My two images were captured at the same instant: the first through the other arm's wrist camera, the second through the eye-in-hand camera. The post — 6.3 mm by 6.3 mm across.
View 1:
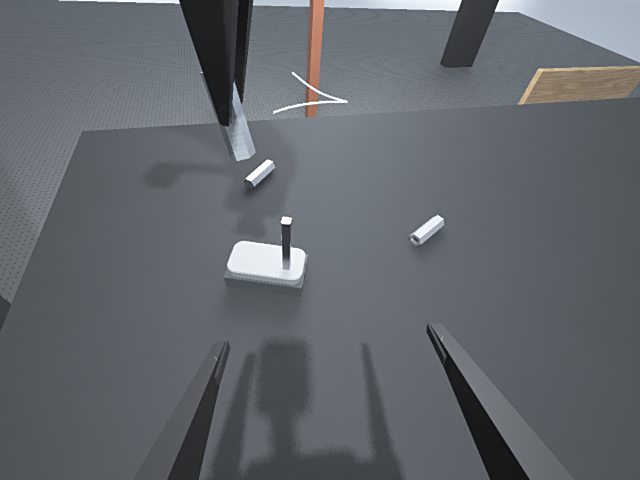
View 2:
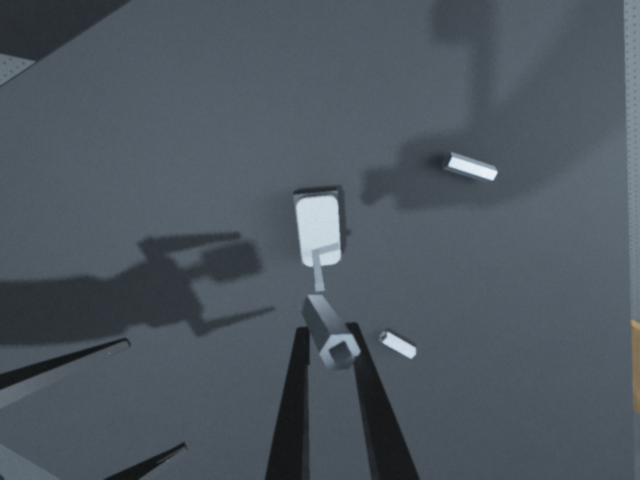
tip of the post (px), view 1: (286,220)
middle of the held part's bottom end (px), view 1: (243,156)
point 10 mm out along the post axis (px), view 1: (286,210)
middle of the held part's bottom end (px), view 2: (313,307)
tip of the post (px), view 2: (319,287)
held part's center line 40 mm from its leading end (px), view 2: (336,345)
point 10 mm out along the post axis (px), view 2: (320,295)
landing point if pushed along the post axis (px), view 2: (309,258)
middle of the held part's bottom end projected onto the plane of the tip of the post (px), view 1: (251,220)

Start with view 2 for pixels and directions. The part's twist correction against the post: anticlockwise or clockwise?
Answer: The twist correction is clockwise.

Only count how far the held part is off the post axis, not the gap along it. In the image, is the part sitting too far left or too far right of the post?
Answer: Left

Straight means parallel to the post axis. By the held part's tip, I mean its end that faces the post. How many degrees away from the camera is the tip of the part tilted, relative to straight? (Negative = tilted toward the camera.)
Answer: 15.7°

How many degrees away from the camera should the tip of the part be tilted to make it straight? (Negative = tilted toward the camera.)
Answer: -15.7°

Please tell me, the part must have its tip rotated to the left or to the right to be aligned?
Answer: To the right.

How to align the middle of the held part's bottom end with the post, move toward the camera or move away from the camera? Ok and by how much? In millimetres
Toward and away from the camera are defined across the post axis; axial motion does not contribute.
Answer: away, 24 mm

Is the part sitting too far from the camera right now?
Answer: No
